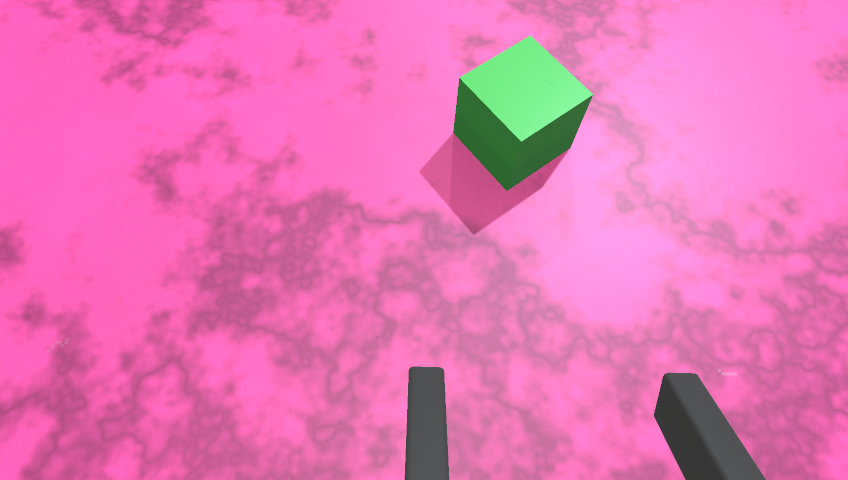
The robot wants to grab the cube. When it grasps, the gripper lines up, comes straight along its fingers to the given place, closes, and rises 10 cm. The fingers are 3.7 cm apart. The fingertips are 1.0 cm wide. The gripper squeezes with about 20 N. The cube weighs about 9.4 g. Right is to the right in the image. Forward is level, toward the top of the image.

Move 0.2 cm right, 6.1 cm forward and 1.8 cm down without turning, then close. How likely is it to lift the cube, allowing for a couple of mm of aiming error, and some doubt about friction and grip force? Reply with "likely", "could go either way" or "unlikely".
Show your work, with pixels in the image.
Open fingertips: [445, 150] and [598, 154]
Their height above the table: 0.9 cm
Way in: clear.
The fingers overlap it by 1.1 cm from their tips.
They meet a corner or a slope.
That's too steep for friction to hold.
Answer: unlikely
